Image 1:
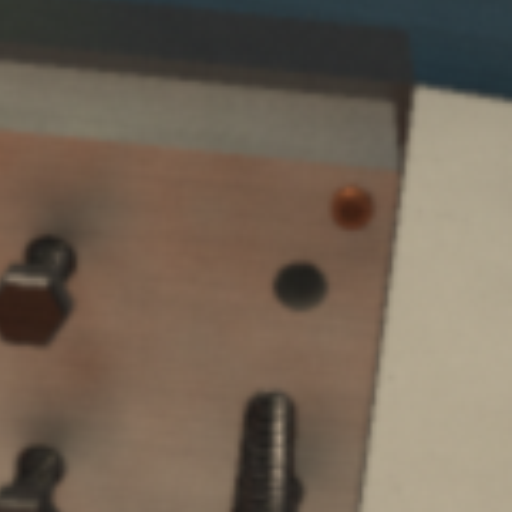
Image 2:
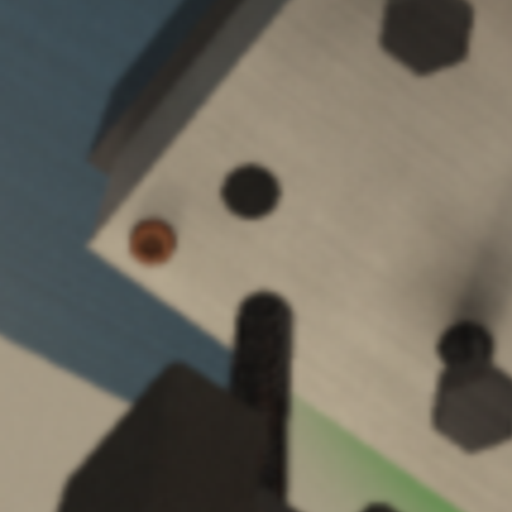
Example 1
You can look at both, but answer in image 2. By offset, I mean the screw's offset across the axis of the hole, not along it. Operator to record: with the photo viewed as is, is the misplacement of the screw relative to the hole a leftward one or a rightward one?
Rightward
